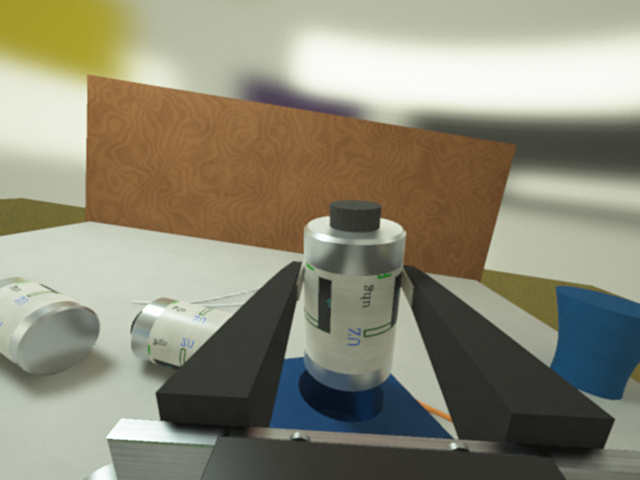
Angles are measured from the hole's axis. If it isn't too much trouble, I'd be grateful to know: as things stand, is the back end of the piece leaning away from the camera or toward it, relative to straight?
Toward
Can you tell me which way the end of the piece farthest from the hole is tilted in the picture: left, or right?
Left
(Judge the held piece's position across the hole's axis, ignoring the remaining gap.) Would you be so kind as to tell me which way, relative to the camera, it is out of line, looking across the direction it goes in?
Toward the camera
